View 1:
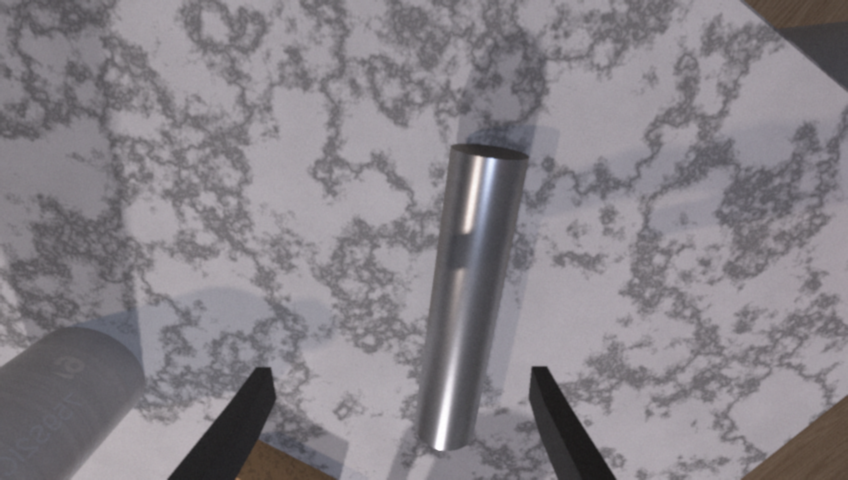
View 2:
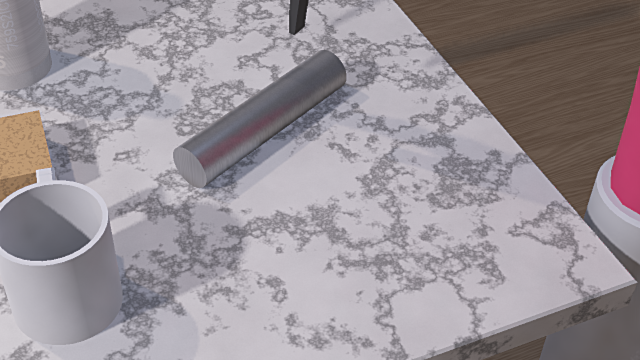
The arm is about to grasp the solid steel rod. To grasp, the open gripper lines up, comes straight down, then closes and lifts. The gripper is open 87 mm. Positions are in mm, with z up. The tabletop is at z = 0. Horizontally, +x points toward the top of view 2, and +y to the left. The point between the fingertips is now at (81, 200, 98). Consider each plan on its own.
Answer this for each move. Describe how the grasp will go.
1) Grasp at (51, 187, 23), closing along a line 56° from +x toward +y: It slips out of the fingers as they lift.
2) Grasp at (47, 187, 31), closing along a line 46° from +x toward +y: It slips out of the fingers as they lift.
